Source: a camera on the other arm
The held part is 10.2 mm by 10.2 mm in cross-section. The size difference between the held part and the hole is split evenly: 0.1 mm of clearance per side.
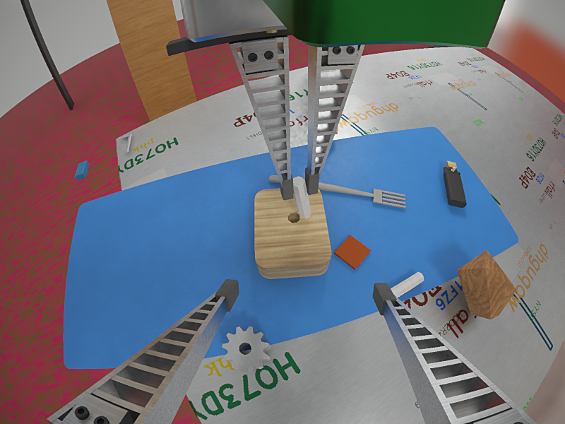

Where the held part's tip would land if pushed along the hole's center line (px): (305, 216)
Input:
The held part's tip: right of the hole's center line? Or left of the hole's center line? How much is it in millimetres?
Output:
Right, 10.2 mm
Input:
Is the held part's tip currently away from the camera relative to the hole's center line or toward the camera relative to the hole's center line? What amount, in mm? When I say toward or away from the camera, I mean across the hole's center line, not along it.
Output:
Away, 1.1 mm
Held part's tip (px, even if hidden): (305, 214)
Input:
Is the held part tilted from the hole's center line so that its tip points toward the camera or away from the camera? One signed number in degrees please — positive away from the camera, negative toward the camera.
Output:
1.4
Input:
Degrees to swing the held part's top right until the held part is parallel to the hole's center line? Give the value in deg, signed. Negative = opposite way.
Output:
8.8
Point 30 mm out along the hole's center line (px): (293, 197)
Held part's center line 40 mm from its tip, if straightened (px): (306, 185)
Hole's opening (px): (293, 217)
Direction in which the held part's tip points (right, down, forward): [0.17, 0.53, 0.83]
